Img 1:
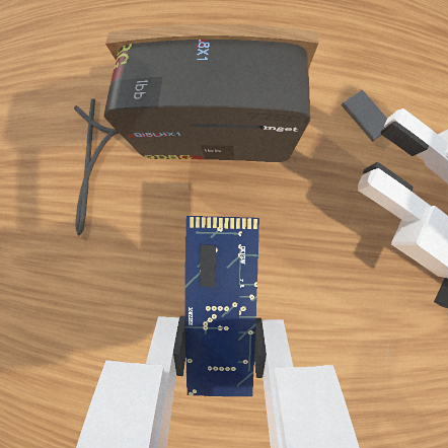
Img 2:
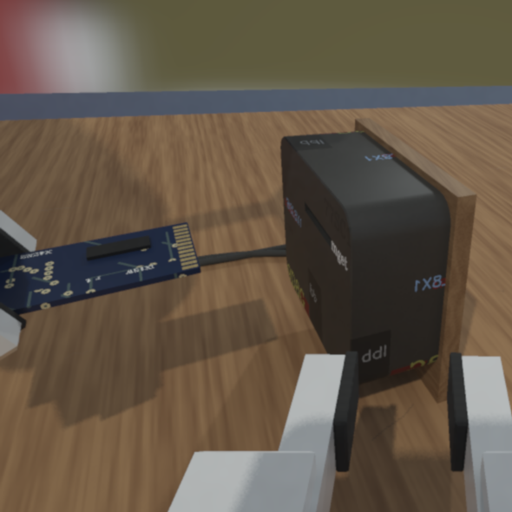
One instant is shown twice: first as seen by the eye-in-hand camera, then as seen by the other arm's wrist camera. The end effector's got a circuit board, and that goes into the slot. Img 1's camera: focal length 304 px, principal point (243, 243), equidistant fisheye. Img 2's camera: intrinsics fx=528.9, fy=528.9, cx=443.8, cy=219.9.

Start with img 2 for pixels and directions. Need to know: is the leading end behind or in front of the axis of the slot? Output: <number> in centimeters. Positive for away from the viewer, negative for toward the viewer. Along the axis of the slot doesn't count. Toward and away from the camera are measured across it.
-0.02

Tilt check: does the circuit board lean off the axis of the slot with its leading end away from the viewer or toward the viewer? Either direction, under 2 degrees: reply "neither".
neither

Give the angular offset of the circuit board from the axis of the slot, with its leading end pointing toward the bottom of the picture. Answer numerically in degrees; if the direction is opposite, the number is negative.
-3.5

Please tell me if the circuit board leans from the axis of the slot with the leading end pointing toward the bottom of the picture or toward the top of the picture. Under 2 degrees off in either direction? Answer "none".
up
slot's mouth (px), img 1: (226, 125)
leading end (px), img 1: (222, 216)
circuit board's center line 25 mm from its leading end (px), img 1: (221, 288)
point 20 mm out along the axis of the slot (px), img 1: (223, 177)
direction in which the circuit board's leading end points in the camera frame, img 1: [0.03, -1.00, -0.03]
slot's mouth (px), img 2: (317, 223)
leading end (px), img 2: (194, 245)
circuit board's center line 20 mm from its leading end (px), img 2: (107, 263)
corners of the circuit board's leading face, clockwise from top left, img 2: (187, 221), (200, 267), (201, 272), (188, 226)
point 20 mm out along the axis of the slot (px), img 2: (246, 234)
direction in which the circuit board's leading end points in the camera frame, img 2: [0.87, -0.20, 0.45]
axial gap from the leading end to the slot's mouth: 3.37 cm
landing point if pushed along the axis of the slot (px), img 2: (317, 226)
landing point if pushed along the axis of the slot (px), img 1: (227, 126)

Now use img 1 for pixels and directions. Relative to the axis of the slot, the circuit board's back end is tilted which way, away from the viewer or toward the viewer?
away
